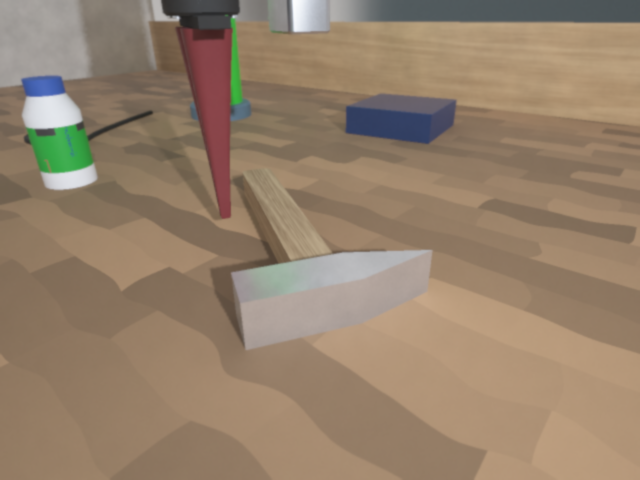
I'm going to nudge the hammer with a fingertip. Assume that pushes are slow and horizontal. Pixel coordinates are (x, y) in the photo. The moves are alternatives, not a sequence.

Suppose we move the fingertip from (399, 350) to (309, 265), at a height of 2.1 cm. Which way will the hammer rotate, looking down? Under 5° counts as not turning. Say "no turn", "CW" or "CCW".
no turn

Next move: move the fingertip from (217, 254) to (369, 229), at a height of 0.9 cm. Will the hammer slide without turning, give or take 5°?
No.

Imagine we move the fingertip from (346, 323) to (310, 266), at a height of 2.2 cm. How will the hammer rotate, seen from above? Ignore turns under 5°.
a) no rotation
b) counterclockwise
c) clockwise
a

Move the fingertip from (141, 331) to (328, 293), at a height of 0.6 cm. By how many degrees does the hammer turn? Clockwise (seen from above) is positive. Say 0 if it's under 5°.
0

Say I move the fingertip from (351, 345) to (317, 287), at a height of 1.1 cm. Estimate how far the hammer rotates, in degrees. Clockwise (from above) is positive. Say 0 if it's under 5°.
0

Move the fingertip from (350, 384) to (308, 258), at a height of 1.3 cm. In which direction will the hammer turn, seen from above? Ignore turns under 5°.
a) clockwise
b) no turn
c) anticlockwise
b
